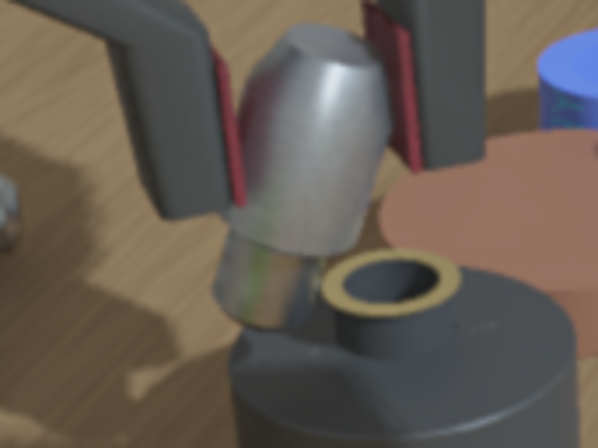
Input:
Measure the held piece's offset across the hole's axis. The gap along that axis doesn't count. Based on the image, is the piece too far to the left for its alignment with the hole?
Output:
Yes

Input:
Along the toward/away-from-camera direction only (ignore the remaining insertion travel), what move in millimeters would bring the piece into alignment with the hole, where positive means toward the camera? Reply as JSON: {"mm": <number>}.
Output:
{"mm": -8.0}

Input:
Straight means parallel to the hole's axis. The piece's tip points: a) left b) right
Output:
a
